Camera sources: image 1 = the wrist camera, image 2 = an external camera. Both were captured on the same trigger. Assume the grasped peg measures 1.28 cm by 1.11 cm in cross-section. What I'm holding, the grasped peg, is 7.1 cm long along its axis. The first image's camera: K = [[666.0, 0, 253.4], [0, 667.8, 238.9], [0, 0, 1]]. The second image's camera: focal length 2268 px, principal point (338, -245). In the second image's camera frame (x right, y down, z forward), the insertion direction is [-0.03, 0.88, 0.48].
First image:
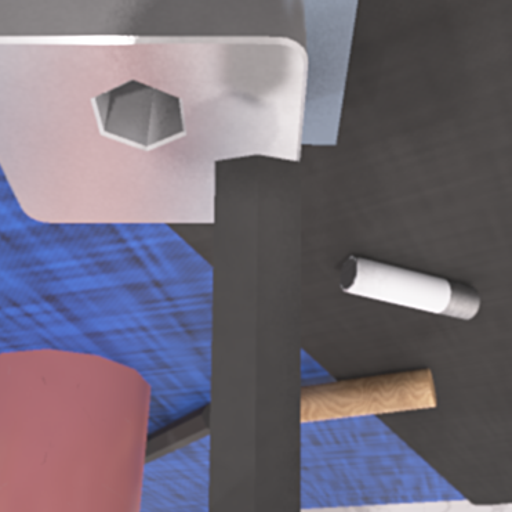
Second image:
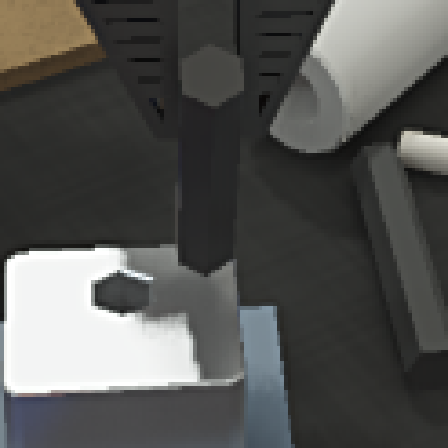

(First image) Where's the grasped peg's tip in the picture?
(257, 167)

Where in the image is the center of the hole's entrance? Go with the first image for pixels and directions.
(140, 117)

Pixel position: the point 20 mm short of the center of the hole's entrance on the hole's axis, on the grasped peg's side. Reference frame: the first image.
(124, 233)

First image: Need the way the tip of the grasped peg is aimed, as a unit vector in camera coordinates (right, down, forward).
[0.01, -0.99, 0.16]

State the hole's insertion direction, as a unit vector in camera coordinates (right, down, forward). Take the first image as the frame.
[0.00, -0.84, 0.55]

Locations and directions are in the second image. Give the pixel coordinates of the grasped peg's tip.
(204, 247)

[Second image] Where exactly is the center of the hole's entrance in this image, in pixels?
(122, 292)

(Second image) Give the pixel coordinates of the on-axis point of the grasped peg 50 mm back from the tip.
(209, 131)

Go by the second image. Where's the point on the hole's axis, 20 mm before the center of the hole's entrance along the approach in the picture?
(120, 215)

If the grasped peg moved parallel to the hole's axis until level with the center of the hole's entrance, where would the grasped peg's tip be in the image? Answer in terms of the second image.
(204, 284)

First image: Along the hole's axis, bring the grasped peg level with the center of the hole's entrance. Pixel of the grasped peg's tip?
(257, 113)

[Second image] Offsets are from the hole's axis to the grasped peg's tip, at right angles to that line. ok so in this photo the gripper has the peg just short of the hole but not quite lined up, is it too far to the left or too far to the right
too far to the right

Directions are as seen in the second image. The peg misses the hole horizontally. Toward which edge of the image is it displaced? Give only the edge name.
right

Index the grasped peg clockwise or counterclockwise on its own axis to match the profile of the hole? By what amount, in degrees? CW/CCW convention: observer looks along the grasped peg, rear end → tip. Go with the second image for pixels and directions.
0 degrees

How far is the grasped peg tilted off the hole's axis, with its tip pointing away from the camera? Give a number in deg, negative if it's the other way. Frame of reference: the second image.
24

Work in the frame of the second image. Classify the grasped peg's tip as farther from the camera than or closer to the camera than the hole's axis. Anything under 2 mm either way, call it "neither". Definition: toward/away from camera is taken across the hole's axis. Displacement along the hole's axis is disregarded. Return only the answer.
neither

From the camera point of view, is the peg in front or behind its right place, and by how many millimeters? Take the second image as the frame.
Behind, 1.5 mm

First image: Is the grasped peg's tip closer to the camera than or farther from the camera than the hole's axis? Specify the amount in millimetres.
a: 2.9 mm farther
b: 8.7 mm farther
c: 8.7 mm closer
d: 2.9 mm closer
d

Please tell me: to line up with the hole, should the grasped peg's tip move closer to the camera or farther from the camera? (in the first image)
farther
